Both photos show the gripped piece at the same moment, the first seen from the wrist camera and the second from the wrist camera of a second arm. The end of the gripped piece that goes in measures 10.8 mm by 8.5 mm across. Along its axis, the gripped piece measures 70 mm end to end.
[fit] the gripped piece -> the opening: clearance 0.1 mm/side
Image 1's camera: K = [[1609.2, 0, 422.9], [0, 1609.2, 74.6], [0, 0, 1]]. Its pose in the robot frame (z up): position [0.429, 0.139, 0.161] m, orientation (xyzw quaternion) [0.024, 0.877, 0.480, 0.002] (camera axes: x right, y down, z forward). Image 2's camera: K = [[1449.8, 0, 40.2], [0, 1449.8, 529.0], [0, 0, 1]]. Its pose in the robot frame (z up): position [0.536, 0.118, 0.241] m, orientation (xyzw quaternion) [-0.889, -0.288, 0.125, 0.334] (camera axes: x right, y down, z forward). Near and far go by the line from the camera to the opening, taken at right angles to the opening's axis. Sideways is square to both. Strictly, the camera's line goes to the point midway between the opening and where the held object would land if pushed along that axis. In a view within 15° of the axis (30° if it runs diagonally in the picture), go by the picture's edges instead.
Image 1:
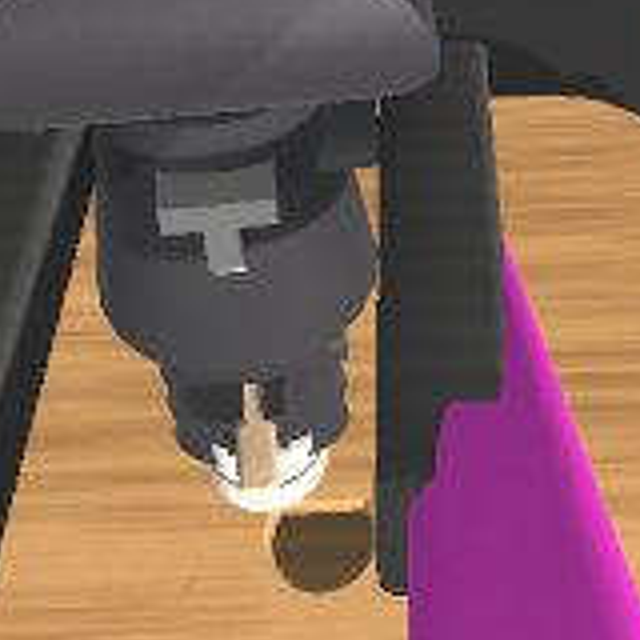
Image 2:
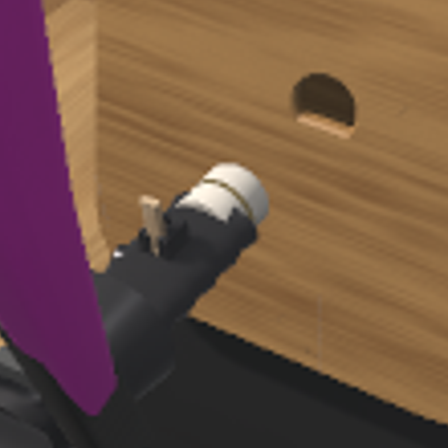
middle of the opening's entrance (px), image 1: [320, 535]
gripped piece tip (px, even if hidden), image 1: [267, 458]
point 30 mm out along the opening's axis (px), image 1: [289, 437]
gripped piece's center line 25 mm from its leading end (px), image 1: [244, 308]
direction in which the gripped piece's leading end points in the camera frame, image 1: [0.00, 0.66, 0.76]
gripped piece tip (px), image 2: [240, 192]
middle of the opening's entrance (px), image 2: [324, 108]
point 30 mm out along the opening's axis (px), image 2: [226, 199]
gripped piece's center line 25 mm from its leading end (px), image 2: [141, 295]
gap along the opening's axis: 29.5 mm
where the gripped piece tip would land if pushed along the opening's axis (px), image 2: [335, 103]
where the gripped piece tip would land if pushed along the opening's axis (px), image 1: [302, 551]
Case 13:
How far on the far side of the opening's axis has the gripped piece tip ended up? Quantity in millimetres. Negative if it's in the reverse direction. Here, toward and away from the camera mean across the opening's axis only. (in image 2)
-2.5
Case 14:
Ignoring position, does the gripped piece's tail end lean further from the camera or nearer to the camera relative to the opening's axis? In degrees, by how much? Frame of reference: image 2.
8° further
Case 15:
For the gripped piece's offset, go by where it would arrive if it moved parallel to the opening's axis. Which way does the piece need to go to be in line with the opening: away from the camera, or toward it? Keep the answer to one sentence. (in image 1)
It needs to go away from the camera.
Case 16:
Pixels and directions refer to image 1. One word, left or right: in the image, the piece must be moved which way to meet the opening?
right
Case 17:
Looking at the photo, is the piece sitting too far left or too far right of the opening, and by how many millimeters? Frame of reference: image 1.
Too far left, 2.4 mm
